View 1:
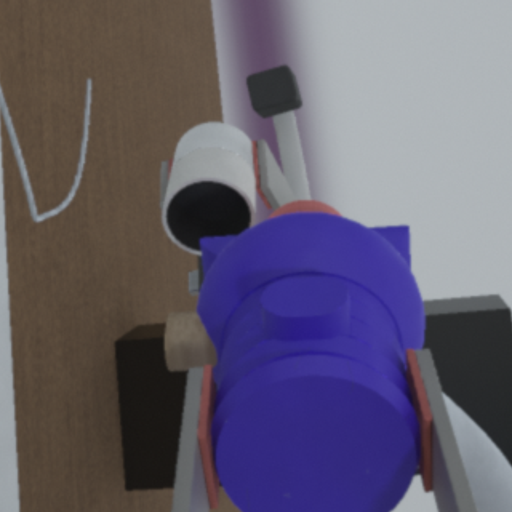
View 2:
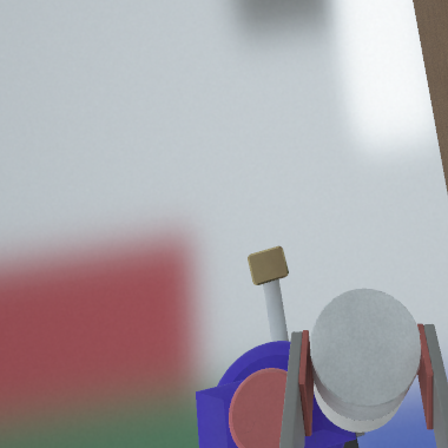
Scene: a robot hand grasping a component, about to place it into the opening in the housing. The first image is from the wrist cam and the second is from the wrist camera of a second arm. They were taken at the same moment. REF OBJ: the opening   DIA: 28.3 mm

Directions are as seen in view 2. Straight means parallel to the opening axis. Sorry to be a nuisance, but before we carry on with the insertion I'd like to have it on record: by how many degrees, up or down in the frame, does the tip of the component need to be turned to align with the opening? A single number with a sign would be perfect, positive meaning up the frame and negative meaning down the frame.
+7.4°
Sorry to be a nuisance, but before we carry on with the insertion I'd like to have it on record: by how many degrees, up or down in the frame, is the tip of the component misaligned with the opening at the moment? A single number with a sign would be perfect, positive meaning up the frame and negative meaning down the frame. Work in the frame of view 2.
-7.4°
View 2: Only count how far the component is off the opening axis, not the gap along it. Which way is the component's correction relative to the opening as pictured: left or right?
Right
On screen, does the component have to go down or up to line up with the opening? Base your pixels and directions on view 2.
Up
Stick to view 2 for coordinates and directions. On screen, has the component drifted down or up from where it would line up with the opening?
Down
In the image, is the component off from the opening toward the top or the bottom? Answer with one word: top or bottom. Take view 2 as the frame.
bottom
